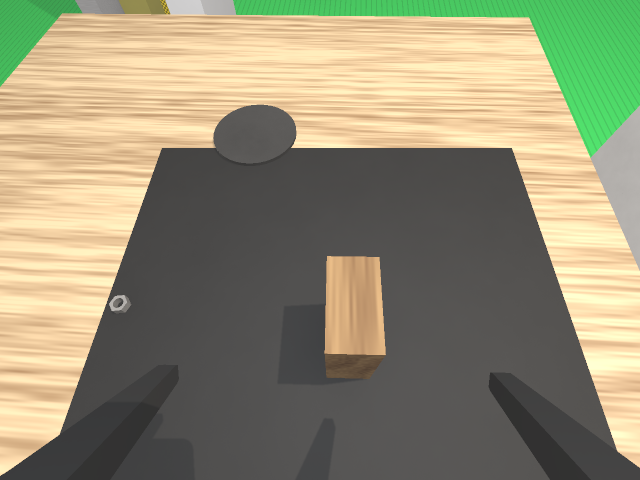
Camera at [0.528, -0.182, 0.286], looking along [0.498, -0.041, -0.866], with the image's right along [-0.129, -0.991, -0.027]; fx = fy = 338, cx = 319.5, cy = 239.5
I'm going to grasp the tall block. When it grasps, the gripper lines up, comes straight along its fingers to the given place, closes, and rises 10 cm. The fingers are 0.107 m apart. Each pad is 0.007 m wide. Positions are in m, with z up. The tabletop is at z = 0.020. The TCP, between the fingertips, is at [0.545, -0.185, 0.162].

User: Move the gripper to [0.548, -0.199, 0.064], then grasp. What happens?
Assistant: The fingers miss it, and close on air.

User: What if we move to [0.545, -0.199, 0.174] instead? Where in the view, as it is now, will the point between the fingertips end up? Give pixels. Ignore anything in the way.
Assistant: [374, 363]

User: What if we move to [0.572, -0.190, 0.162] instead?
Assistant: [332, 299]
